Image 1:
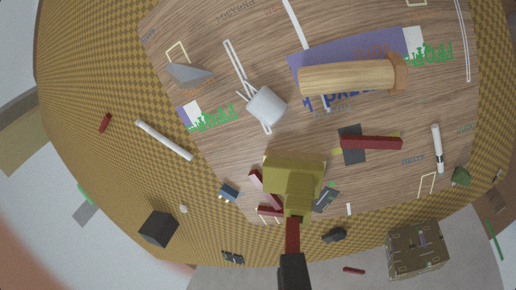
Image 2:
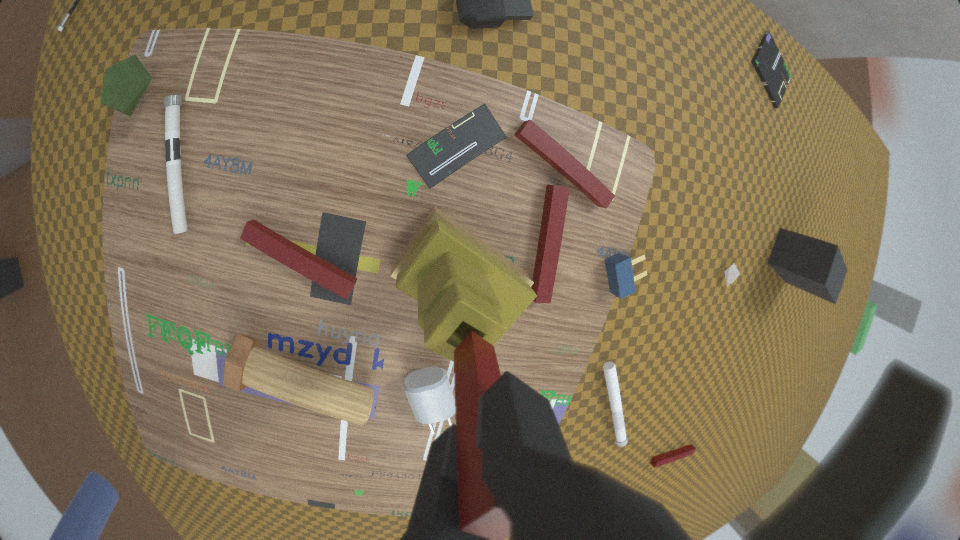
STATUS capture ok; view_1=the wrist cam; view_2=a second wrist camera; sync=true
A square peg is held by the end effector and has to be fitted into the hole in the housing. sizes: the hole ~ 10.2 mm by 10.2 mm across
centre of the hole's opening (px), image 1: (296, 219)
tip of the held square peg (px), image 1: (292, 221)
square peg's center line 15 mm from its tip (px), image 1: (292, 236)
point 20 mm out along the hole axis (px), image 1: (293, 239)
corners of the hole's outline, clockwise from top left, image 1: (291, 214), (303, 215), (302, 223), (290, 222)
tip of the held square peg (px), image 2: (473, 348)
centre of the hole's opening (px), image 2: (465, 338)
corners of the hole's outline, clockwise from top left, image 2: (462, 320), (486, 334), (468, 354), (445, 342)
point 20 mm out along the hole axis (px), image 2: (474, 373)
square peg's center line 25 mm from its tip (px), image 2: (479, 392)
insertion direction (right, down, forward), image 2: [-0.17, -0.36, 0.92]
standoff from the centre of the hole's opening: 3.1 mm
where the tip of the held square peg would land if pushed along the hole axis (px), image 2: (472, 343)
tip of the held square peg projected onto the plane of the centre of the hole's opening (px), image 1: (292, 218)
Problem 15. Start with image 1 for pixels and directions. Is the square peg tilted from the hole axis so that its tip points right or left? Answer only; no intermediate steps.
left
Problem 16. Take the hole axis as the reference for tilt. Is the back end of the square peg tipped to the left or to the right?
right
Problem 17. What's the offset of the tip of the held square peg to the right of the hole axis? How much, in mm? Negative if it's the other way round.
-3.4
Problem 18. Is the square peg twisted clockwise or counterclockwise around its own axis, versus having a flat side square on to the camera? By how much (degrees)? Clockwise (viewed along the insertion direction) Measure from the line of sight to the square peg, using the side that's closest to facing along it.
Unclear from this view: somewhere between 27° clockwise and 3° counterclockwise. A closer look or another angle would help.
